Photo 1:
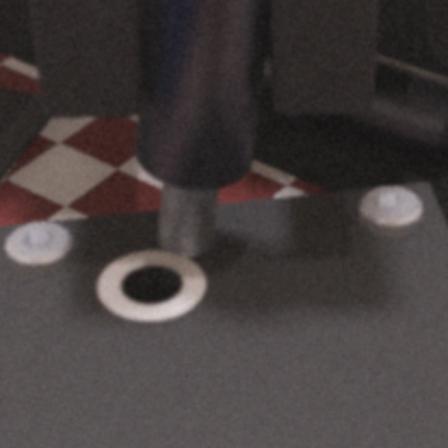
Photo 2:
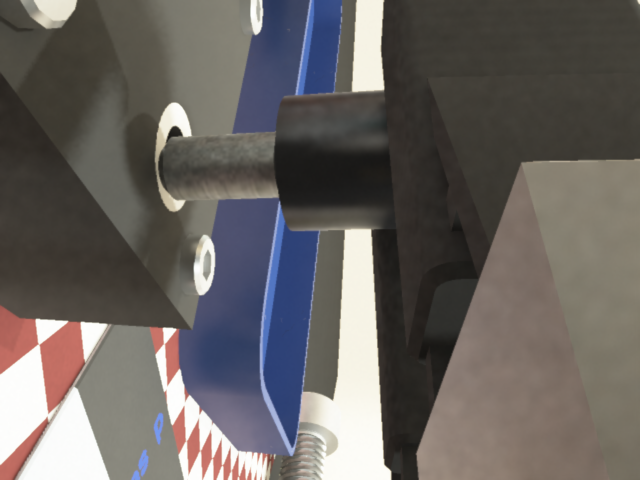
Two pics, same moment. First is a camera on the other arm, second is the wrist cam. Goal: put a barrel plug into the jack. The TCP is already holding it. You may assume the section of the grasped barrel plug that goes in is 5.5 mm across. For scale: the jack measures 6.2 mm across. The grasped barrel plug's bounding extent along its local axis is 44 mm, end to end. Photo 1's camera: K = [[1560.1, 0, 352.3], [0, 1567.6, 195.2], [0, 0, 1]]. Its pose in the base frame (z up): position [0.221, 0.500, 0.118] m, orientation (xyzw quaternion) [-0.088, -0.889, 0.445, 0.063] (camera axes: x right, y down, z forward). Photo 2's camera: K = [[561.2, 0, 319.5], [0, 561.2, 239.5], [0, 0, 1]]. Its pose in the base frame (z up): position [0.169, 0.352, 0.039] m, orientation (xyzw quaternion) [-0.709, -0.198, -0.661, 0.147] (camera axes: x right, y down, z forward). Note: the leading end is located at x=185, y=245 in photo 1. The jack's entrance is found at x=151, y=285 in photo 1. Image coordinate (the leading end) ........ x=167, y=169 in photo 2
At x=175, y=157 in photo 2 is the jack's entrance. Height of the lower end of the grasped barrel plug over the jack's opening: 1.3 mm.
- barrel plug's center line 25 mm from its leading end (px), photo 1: x=206, y=28
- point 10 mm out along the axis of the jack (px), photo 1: x=147, y=202
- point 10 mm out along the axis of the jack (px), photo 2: x=277, y=162
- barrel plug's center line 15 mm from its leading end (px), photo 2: x=338, y=162
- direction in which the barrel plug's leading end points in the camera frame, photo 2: [-0.99, 0.02, 0.16]
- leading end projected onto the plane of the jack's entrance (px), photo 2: x=153, y=168
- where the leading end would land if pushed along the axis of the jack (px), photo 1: x=185, y=255
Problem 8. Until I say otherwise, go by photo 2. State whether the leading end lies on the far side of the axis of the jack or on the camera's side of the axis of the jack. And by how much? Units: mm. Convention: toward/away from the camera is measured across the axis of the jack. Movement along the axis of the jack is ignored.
camera's side, 5 mm
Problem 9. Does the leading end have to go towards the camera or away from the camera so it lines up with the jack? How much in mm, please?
away, 5 mm
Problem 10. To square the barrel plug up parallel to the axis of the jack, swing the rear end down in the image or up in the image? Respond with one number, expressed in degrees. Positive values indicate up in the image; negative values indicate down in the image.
-5
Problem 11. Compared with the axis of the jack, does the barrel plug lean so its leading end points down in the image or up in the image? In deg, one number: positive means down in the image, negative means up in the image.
5
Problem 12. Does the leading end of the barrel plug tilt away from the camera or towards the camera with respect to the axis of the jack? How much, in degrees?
away, 4 degrees
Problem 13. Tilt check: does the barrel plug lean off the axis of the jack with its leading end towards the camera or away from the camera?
away
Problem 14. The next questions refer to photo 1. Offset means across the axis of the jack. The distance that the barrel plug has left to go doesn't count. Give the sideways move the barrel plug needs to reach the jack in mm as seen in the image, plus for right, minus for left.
-3 mm
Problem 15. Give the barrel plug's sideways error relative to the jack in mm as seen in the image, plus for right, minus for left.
+3 mm
